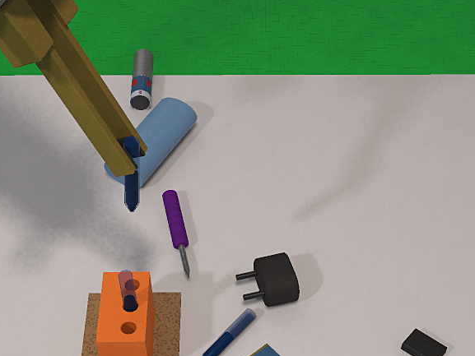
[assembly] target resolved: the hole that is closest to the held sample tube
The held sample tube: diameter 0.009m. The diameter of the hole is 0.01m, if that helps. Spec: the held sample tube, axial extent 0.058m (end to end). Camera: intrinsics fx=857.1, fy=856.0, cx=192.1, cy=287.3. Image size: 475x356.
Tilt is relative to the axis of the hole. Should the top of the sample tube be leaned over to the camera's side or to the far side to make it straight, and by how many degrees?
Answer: To the far side, 2 degrees.
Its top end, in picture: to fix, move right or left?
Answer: left
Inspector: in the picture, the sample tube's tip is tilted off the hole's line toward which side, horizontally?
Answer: Left
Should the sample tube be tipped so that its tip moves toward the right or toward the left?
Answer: Its tip should move toward the right.
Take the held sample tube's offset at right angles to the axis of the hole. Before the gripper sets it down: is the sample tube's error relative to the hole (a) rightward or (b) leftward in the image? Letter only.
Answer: a
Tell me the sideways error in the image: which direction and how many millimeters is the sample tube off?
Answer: Right, 6.9 mm
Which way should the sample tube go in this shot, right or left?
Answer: It should go left.
